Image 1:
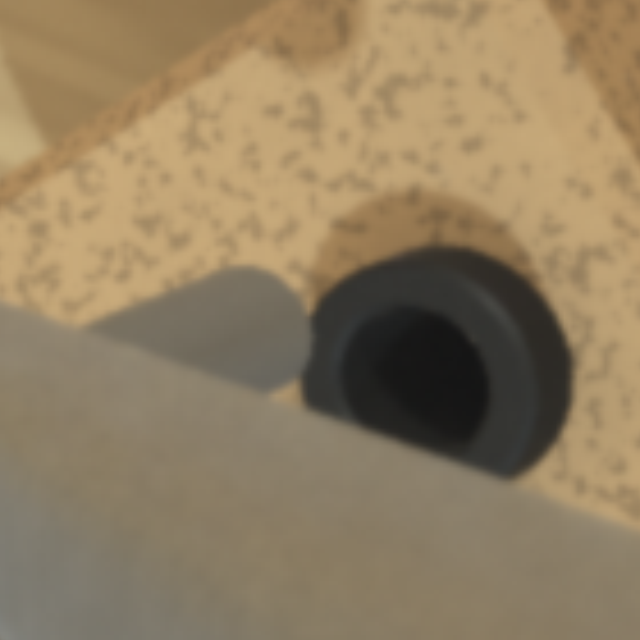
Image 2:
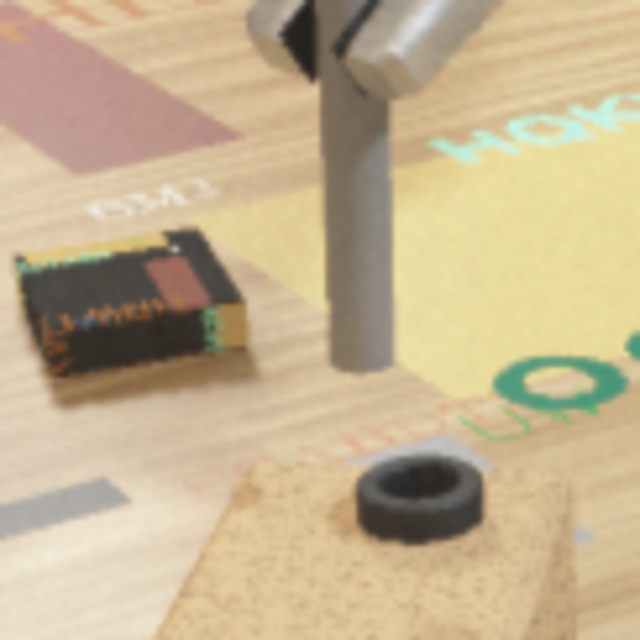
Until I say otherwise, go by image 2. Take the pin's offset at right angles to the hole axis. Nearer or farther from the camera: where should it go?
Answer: nearer
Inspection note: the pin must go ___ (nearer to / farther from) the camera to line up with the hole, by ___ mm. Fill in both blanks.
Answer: Nearer to, 2.9 mm
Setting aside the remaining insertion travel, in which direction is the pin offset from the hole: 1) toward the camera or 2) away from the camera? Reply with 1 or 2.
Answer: 2
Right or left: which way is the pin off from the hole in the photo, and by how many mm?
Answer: Left, 5.1 mm
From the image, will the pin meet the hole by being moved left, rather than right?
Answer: No
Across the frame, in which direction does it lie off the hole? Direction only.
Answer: left
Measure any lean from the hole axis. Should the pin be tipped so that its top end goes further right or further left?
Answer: left
